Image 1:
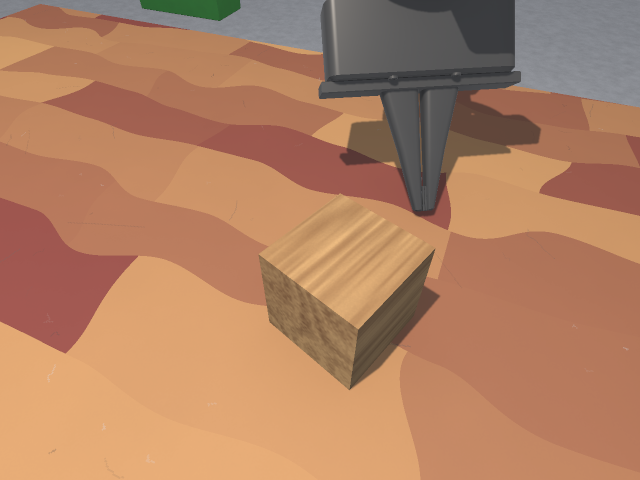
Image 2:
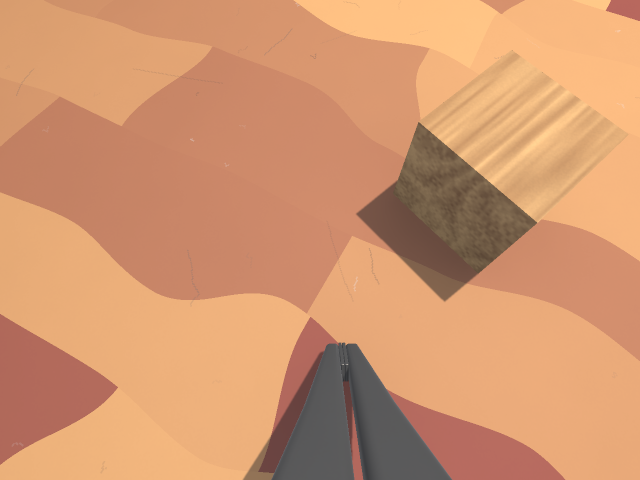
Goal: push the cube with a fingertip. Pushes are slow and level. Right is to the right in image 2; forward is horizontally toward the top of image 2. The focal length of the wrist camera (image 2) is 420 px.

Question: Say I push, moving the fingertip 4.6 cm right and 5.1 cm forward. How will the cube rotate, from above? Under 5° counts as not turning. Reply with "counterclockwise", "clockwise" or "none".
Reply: none

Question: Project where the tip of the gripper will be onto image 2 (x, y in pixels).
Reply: [452, 220]
